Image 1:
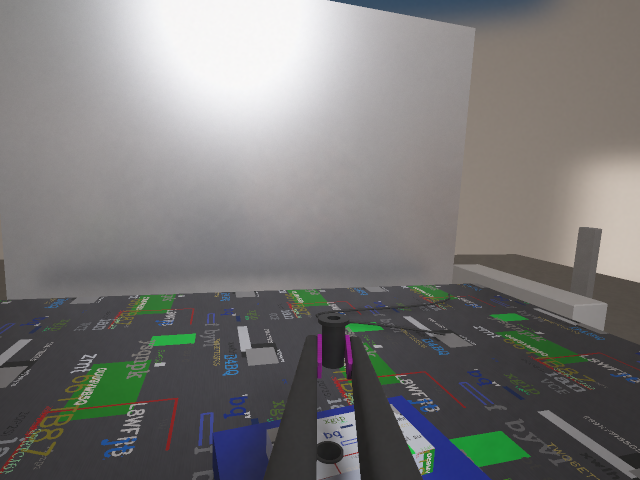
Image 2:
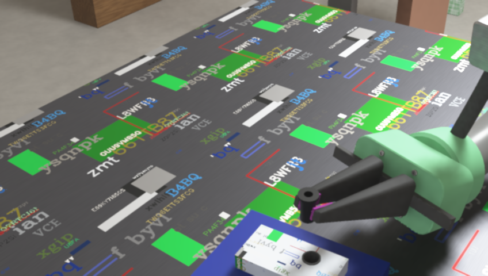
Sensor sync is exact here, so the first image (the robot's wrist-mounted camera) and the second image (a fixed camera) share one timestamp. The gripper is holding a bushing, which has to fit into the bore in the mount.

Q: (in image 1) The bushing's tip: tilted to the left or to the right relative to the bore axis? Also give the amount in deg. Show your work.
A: Tip at [332, 363]
20 mm back along its center line: [333, 324]
If it were straight, that would be at [334, 325]
The difference has a component of 1.0 px to the left
At about 2.05 px/mm, that's 1.0 / 2.05 = 0.5 mm
Its tail end leans asin(0.5 / 20) = 1° that way, so its tip points to the right
Answer: 1° right

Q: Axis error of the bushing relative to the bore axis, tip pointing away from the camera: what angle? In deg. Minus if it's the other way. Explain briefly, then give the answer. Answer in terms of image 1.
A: Tip at [332, 363]
20 mm back along its center line: [333, 324]
If it were straight, that would be at [334, 325]
The difference has a component of 0.5 px further from the camera
At about 0.74 px/mm, that's 0.5 / 0.74 = 0.7 mm
Its tail end leans asin(0.7 / 20) = 2° that way, so its tip points nearer to the camera
Answer: -2

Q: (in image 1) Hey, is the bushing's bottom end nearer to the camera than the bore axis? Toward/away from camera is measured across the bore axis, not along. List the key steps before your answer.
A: Image 1: tip at [332, 363], bore at [328, 451]
Image 2: tip at [307, 218], bore at [311, 257]
Let g be the gap along the axis, d the offset away from image 1's camera, and s the offset to the right in image 1
s ≈ -0.1 mm
In image 1 it looks 37.6 mm out along the axis: 0.79 g + 0.61 d = 37.6
In image 2 it looks 28.2 mm out along the axis: 0.71 g - 0.46 d + 0.53 s = 28.2
Solving: g = 43.4 mm, d = 5.5 mm
Answer: no
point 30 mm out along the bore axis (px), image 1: [331, 394]
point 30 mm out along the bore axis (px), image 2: [312, 228]
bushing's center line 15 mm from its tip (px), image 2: [308, 202]
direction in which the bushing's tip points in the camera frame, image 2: [0.04, 0.81, 0.59]
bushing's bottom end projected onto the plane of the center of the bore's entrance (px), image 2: [305, 260]
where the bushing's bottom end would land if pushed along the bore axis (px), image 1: [328, 443]

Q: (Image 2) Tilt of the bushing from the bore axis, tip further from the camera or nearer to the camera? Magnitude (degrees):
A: 2° further

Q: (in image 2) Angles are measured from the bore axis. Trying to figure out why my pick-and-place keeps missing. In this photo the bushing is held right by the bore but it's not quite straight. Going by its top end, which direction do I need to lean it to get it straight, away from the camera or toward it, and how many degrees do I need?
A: Away from the camera, 2°
